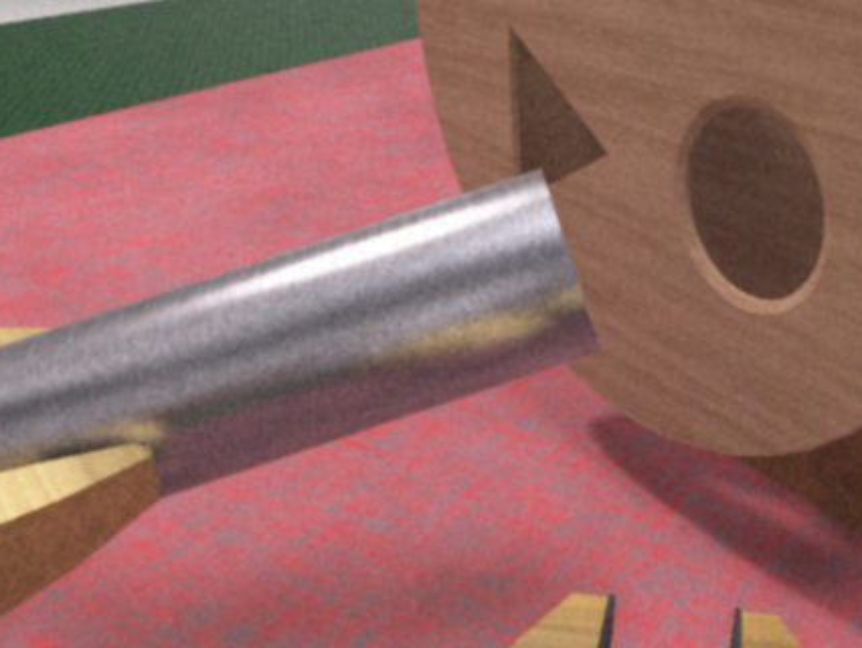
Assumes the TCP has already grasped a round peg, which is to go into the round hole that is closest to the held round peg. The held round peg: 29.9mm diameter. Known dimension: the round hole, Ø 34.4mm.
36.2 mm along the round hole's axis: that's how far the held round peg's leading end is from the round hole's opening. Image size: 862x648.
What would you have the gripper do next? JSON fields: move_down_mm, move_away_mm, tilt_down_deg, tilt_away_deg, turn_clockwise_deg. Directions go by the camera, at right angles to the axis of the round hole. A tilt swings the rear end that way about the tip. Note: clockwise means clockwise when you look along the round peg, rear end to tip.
{"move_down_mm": -0.9, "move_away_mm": -2.5, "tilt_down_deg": -3, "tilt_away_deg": -34, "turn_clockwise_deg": 0}

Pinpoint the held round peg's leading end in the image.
x=571, y=260

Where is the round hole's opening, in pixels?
x=746, y=207

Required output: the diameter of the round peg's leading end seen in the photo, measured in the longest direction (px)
193 px

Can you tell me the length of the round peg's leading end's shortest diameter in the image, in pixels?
2 px

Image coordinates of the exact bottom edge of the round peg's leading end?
x=602, y=351

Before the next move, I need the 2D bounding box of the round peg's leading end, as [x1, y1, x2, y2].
[540, 168, 602, 351]

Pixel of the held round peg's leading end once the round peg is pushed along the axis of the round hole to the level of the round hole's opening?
x=738, y=214
